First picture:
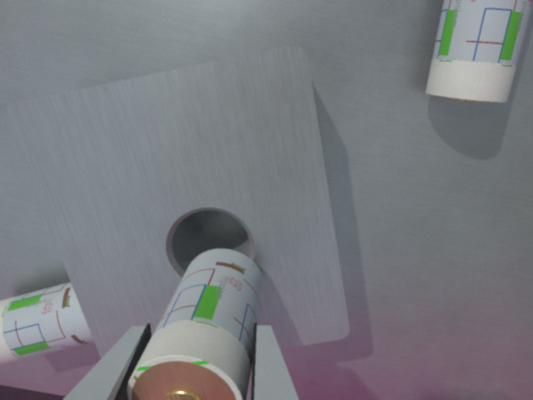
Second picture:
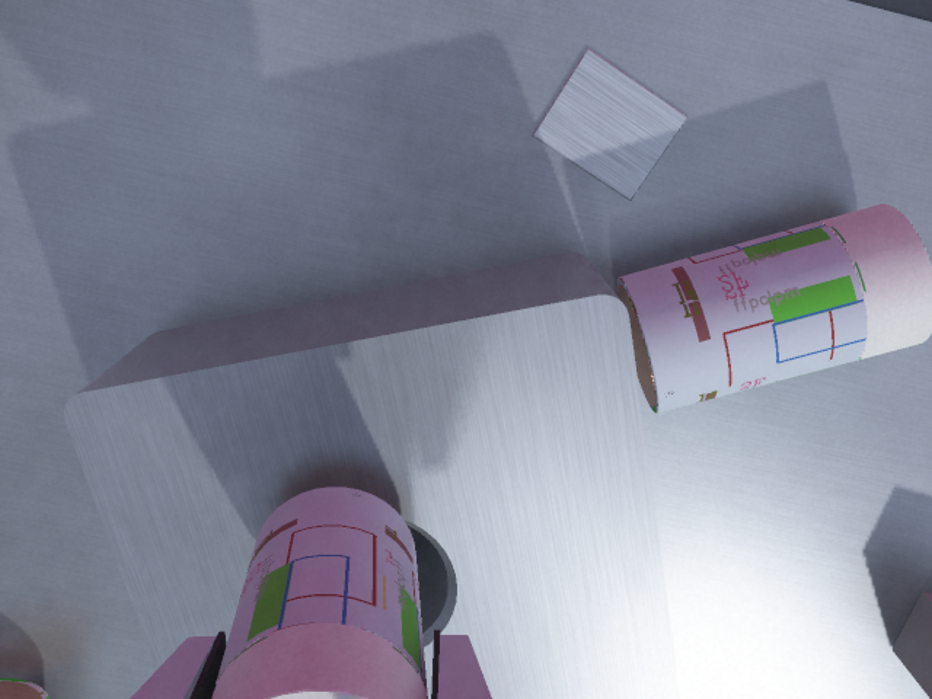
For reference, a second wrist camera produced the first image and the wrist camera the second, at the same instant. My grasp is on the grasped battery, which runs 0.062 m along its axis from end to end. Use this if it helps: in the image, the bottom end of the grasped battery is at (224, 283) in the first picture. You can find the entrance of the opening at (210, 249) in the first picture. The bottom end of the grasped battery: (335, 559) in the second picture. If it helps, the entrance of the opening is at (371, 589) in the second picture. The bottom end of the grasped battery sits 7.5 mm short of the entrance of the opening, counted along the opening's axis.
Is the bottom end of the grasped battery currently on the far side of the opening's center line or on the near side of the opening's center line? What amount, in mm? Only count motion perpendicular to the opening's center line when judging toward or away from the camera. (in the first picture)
Far side, 10.5 mm
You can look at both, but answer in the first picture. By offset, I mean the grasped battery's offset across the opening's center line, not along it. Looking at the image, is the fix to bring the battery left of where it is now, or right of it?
The fix is to bring it left.
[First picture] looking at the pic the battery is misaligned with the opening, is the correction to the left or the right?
to the left
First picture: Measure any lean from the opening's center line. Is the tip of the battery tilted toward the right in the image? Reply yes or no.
yes
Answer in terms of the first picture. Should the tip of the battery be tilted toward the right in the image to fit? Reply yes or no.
no
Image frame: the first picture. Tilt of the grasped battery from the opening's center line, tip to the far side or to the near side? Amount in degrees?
Near side, 2 deg
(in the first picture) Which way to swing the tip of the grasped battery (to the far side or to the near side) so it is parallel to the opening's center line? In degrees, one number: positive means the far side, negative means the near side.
2
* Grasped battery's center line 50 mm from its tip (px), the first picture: (194, 374)
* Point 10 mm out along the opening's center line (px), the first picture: (207, 260)
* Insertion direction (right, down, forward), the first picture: [0.00, -0.32, 0.95]
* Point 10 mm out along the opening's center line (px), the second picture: (366, 617)
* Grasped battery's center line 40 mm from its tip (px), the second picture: (323, 689)
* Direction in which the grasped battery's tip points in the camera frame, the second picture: [-0.09, -0.30, 0.95]
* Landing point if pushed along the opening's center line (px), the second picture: (340, 540)
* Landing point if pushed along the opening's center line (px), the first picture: (226, 274)
